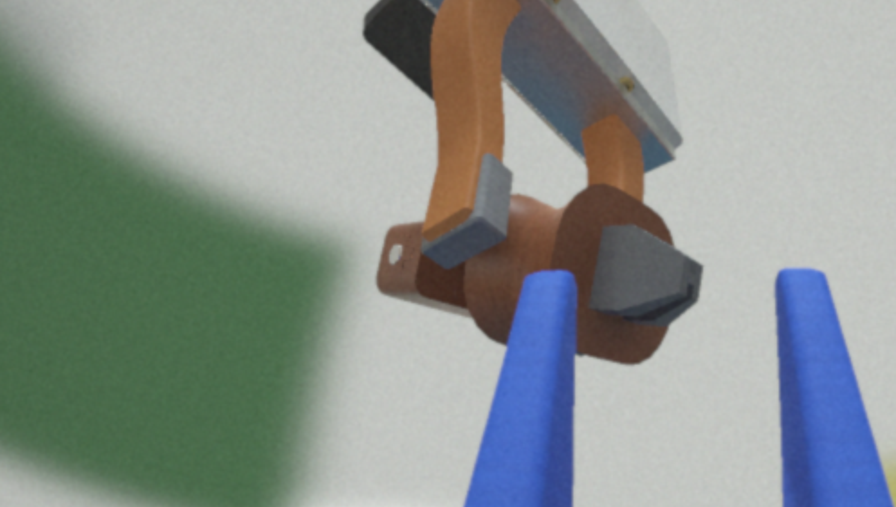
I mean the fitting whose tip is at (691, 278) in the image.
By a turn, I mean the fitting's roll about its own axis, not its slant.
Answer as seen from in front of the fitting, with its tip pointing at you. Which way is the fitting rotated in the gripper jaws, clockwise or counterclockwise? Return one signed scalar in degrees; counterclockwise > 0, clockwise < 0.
14
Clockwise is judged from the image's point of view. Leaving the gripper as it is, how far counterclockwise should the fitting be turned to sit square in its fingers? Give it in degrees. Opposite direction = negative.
-14
